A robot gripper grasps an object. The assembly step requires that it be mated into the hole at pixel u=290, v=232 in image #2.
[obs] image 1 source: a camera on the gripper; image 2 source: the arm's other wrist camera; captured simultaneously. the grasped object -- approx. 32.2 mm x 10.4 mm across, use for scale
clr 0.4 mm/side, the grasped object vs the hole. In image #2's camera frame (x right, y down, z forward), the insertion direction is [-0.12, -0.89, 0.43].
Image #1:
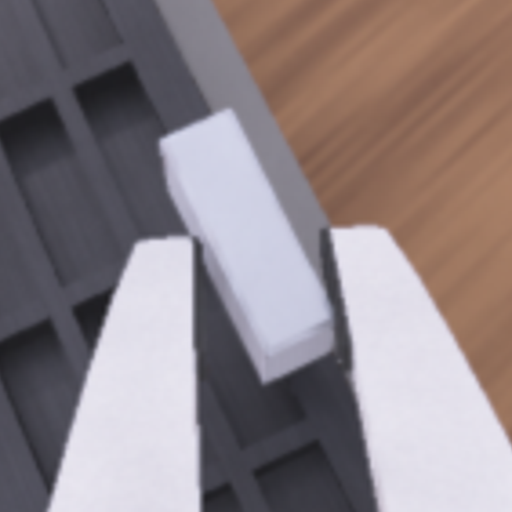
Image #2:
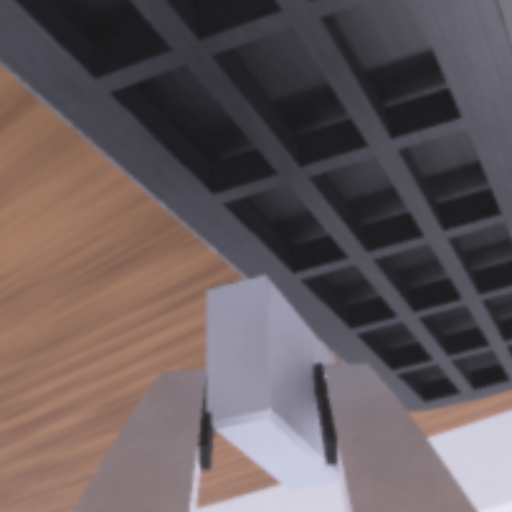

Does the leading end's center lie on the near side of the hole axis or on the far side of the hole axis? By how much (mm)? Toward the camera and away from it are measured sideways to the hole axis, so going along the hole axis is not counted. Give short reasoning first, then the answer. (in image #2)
Image #2: leading end at (274, 322), hole at (290, 232)
Image #1: leading end at (247, 271), hole at (228, 341)
Let g be the gap along the axis, d the offset away from image #2's camera, and s the offset to the right in image #2
s ≈ -5.0 mm
In image #2 it looks 14.9 mm out along the axis: 0.9 g + 0.44 d + 0.01 s = 14.9
In image #1 it looks 8.7 mm out along the axis: 0.33 g + 0.93 d + 0.19 s = 8.7
Solving: g = 14.0 mm, d = 5.4 mm
So: far side, 5.4 mm
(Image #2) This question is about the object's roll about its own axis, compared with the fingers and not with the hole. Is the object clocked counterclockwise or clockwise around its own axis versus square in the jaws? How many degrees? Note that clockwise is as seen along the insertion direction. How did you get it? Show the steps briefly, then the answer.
Across its leading end, its midline runs from (252, 328) to (297, 317)
Square in the fingers, that would run from (249, 323) to (299, 321)
So it's rolled about 22° counterclockwise
So: counterclockwise, 22°
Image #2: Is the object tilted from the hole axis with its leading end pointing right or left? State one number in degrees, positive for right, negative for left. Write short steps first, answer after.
Leading end at (274, 322)
20 mm back along its center line: (279, 429)
If it were straight, that would be at (290, 434)
The difference has a component of 9.7 px left
At about 6.1 px/mm, that's 9.7 / 6.1 = 1.6 mm
Its rear end leans asin(1.6 / 20) = 5° that way, so its leading end points right
So: 5
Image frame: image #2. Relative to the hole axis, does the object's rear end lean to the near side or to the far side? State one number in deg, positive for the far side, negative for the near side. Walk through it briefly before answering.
Leading end at (274, 322)
20 mm back along its center line: (279, 429)
If it were straight, that would be at (290, 434)
The difference has a component of 4.7 px to the near side
At about 1.57 px/mm, that's 4.7 / 1.57 = 3.0 mm
Its rear end leans asin(3.0 / 20) = 9° that way, so its leading end points to the far side
So: -9
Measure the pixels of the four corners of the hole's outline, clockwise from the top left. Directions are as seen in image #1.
(153, 267), (218, 237), (307, 418), (240, 450)
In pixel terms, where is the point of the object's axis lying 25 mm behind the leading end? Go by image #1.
(247, 228)
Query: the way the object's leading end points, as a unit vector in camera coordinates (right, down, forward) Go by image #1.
[-0.08, 0.17, 0.98]
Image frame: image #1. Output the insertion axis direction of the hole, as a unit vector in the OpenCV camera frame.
[0.02, 0.30, 0.95]
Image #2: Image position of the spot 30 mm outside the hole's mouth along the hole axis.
(316, 398)
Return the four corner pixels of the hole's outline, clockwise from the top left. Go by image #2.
(222, 203), (287, 183), (349, 258), (293, 273)
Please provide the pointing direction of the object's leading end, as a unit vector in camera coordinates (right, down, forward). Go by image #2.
[-0.03, -0.83, 0.56]
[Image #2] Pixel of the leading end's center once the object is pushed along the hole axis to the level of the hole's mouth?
(264, 250)
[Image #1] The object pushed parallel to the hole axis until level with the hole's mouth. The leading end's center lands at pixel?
(256, 302)
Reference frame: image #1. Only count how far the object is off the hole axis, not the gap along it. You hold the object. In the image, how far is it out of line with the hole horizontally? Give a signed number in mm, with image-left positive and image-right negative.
-5.8 mm
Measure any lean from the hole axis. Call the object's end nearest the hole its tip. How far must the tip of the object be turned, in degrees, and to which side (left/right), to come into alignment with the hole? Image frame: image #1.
3 degrees, right
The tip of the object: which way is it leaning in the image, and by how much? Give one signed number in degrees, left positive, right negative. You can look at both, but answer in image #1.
3°
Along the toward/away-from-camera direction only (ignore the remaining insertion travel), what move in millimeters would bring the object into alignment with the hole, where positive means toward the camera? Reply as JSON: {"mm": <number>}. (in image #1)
{"mm": 4.7}
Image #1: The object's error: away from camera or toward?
Away from the camera.
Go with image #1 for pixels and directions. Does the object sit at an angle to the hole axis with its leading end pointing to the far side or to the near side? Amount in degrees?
far side, 9°
